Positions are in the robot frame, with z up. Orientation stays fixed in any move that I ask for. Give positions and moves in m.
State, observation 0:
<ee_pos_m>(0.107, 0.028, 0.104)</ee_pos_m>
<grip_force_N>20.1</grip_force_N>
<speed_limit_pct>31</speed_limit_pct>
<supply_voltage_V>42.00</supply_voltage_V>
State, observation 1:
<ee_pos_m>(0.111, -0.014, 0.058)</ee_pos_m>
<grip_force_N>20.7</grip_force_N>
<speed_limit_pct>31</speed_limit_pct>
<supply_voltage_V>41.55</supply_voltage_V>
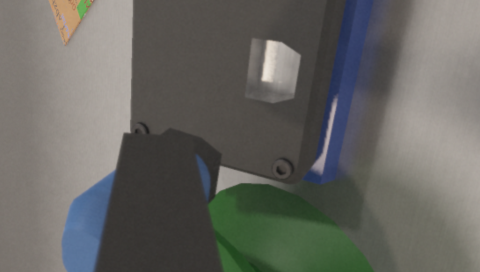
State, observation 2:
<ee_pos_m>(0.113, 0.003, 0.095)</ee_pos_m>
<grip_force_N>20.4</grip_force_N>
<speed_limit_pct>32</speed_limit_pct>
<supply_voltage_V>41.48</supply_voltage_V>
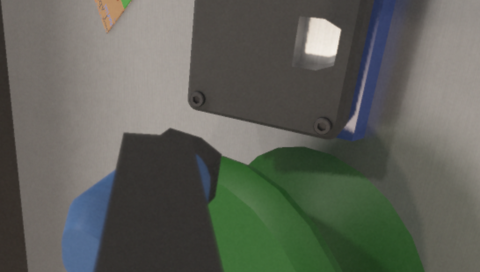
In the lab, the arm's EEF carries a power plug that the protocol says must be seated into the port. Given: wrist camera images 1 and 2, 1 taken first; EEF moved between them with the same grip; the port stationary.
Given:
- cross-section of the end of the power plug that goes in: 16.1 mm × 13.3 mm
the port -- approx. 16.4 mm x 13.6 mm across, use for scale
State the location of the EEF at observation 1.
(0.111, -0.014, 0.058)
